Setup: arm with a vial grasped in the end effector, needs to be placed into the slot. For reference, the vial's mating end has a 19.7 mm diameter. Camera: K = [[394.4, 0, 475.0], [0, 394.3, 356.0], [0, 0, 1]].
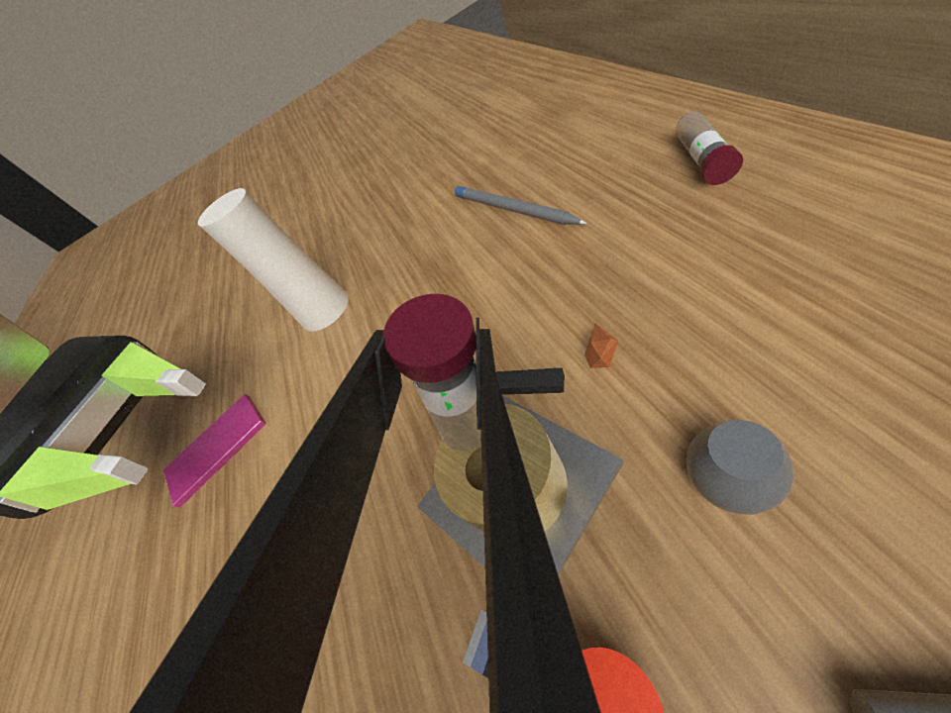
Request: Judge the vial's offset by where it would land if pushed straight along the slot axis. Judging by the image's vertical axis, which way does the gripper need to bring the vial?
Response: Down
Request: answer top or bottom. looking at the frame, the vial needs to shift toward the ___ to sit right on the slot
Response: bottom
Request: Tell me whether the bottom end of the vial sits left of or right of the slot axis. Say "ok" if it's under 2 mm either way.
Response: ok
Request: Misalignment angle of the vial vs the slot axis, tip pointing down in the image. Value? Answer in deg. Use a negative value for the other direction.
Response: -3
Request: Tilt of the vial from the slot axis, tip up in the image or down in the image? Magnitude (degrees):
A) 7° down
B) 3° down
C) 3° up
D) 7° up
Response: C
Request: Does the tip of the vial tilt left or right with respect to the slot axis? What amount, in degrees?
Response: left, 14°
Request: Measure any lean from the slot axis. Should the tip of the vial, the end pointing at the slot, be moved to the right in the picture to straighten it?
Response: Yes
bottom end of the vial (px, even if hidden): (464, 427)
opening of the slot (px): (486, 467)
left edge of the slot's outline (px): (465, 470)
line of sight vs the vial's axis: 25°
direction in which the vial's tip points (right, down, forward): [0.12, 0.54, 0.83]
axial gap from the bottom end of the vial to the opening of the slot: 27.1 mm
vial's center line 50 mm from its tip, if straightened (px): (402, 358)
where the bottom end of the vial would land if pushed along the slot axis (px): (487, 452)
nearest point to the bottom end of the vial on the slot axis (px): (463, 443)
